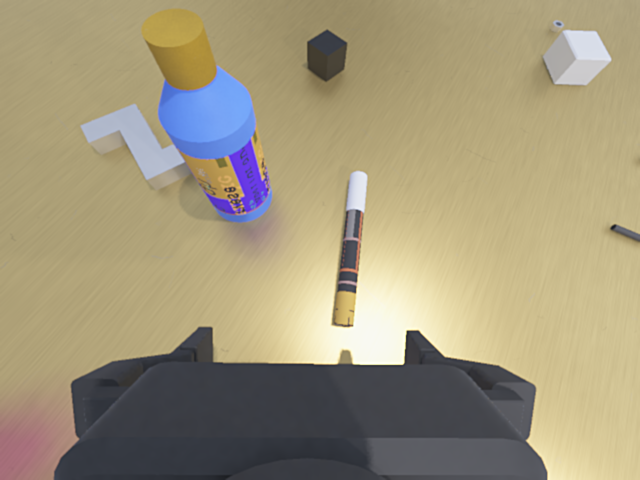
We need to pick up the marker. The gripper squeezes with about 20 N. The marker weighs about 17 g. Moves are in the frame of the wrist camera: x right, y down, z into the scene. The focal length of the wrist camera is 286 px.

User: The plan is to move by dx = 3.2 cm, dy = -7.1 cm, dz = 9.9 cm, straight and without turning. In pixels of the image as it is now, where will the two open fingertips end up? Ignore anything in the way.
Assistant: (298, 213) and (407, 216)

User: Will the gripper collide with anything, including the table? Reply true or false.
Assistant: false

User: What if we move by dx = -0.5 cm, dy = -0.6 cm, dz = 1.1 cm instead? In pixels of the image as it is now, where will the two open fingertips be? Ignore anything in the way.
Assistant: (211, 324) and (387, 327)

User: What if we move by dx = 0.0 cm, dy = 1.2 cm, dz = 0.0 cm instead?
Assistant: (213, 370) and (404, 372)
